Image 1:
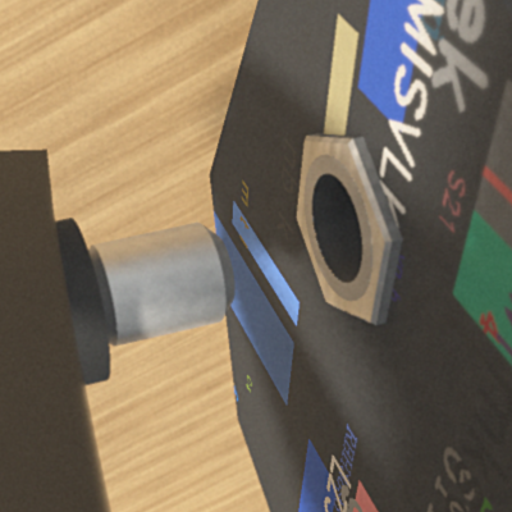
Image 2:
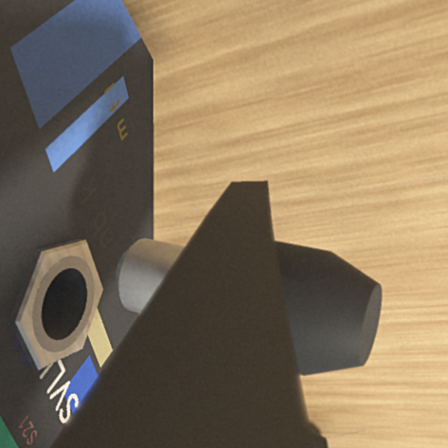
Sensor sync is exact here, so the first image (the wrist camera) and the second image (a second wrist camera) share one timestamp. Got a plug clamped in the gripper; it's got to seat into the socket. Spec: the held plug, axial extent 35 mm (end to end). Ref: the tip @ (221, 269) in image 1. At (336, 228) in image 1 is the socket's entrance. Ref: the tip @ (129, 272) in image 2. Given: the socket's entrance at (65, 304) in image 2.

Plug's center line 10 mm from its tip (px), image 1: (126, 290)
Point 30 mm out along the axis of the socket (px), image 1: (31, 295)
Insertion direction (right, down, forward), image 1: [0.96, -0.21, 0.16]
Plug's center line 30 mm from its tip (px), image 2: (334, 316)
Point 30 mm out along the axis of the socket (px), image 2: (255, 349)
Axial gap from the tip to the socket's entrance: 10.0 mm
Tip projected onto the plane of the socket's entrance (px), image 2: (68, 259)
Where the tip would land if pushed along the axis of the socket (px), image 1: (314, 248)

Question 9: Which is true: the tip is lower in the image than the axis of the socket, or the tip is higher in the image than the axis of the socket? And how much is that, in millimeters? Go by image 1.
Lower, 1.5 mm

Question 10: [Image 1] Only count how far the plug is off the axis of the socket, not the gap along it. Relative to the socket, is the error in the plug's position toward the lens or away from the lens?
Away from the lens

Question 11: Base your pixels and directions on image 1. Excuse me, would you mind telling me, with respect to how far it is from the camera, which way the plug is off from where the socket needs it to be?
Too far from the camera

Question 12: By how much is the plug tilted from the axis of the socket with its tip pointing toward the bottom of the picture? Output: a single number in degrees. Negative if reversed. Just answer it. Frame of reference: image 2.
0
